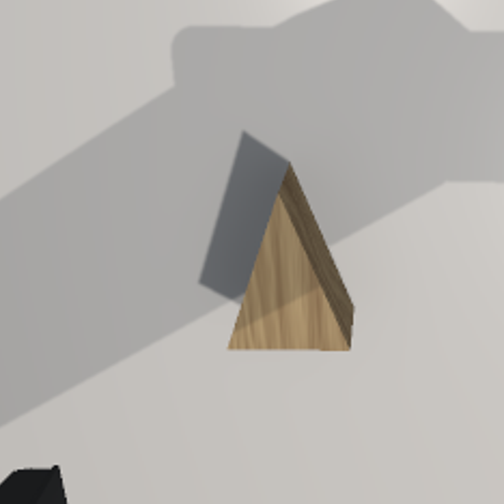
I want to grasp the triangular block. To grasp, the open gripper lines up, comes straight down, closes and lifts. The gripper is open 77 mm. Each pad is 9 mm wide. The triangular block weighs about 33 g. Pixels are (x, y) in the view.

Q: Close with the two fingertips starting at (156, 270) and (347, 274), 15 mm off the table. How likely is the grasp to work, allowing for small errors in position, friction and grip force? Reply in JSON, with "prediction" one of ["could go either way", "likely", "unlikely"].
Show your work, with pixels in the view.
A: Way in: clear.
The fingers overlap it by 20 mm from their tips.
Width at the pads: 33 mm
Once gripped, the pads press on it about 20° from head-on.
Weight: about 33 g
Center of mass: (290, 280), 2 mm horizontally from the middle of where it's gripped
The pads can hold that.
Answer: {"prediction": "likely"}
